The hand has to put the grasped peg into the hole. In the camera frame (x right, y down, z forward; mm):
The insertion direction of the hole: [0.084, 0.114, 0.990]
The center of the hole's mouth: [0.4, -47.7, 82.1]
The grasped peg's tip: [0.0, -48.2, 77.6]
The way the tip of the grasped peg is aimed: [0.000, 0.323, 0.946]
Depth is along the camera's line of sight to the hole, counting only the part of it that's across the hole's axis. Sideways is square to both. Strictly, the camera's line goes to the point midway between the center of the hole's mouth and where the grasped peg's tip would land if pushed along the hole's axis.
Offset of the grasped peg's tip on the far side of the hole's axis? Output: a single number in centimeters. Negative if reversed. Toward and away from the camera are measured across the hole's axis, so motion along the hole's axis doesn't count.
0.00
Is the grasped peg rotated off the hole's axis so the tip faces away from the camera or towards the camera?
towards
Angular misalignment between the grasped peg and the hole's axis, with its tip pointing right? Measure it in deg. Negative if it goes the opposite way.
-5.9
